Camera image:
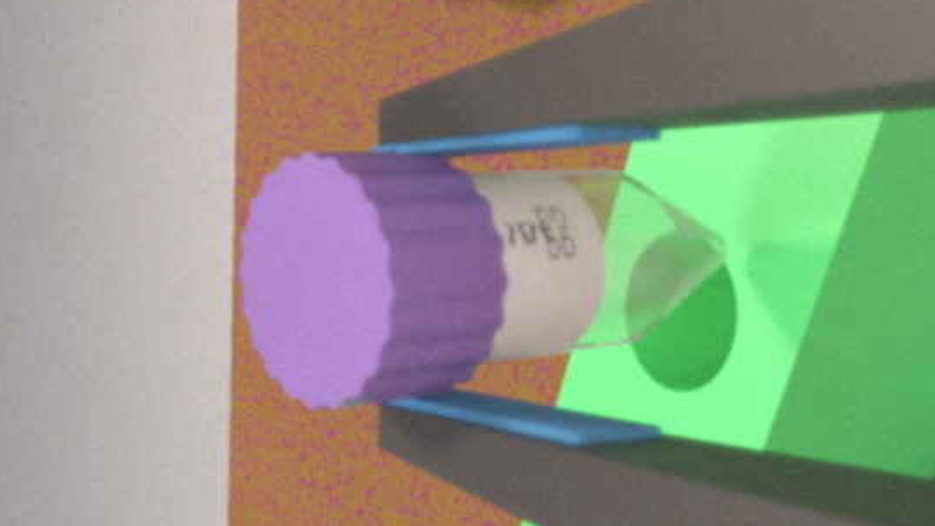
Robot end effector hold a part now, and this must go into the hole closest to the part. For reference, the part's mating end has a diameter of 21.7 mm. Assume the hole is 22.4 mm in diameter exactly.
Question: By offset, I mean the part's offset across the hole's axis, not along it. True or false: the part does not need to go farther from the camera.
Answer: False
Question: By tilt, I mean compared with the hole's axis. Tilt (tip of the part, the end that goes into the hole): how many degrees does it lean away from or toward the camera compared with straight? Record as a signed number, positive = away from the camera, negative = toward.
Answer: 11°
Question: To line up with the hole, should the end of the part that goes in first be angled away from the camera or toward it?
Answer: toward
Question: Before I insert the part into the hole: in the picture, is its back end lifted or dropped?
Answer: Dropped
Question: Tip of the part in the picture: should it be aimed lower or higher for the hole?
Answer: lower
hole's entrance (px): (678, 311)
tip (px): (708, 249)
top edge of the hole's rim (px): (678, 230)
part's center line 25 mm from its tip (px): (570, 260)
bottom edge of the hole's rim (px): (677, 392)
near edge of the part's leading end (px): (726, 248)
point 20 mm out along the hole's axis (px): (554, 310)
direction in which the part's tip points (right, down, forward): [0.87, -0.04, 0.49]
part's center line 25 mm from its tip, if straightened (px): (543, 245)
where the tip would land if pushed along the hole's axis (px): (738, 250)
